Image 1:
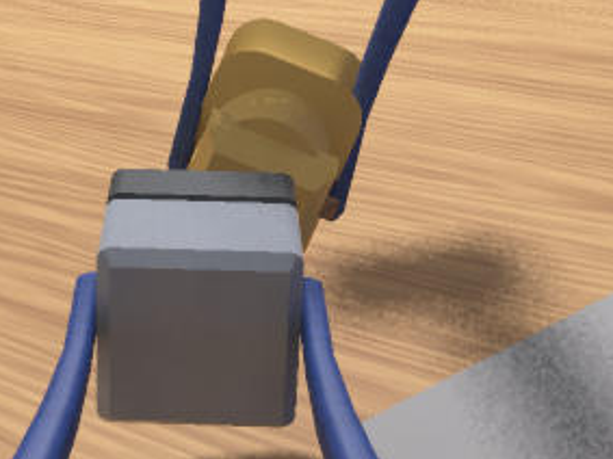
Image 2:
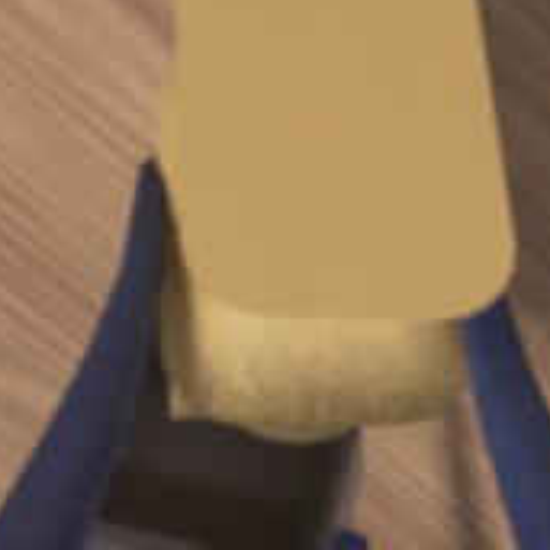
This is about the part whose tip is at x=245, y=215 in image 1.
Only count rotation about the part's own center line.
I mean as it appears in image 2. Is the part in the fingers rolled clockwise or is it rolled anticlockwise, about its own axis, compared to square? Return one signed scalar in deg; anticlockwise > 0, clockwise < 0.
5
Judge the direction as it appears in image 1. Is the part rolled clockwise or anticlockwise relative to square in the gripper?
Clockwise
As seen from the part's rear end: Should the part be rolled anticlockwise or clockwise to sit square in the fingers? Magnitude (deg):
Clockwise, 5 degrees
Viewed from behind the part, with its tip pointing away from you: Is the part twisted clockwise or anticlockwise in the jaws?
Anticlockwise
